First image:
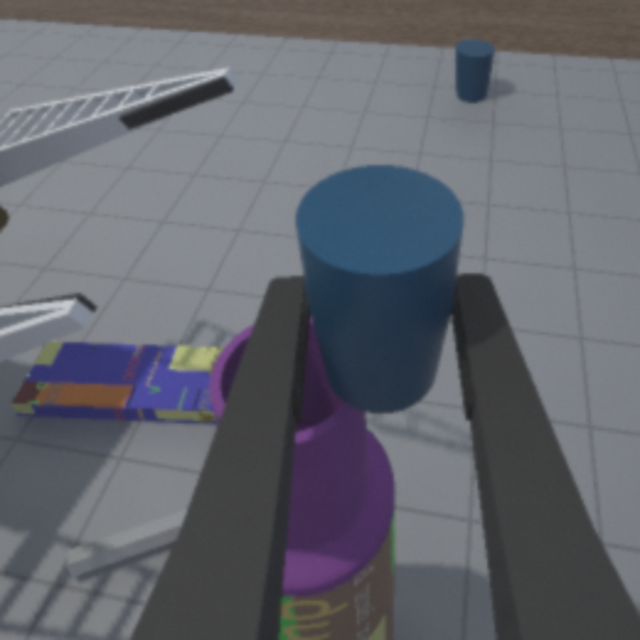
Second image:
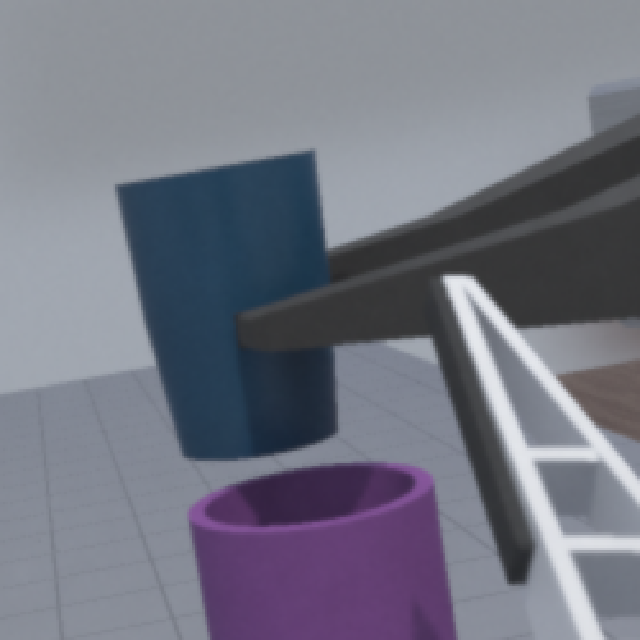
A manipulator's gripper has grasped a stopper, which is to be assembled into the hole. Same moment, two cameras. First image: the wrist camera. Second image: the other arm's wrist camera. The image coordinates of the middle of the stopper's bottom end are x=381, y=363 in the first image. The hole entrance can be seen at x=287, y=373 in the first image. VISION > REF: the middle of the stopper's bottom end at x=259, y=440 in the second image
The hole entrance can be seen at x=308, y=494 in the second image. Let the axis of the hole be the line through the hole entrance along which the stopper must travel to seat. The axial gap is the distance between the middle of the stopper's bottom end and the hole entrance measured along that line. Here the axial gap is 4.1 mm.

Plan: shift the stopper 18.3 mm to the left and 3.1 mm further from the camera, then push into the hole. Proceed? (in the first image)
Yes. It's already straight, so go ahead.
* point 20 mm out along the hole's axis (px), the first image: x=278, y=303
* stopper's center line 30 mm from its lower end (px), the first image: x=379, y=248
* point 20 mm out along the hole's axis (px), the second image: x=283, y=336
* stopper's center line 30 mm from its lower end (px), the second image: x=223, y=223
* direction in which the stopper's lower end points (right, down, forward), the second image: [0.17, 0.98, 0.13]
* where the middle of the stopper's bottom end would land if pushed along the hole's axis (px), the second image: x=264, y=469
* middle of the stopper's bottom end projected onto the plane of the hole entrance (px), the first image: x=381, y=377
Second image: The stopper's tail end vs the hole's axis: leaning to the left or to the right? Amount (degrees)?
0°
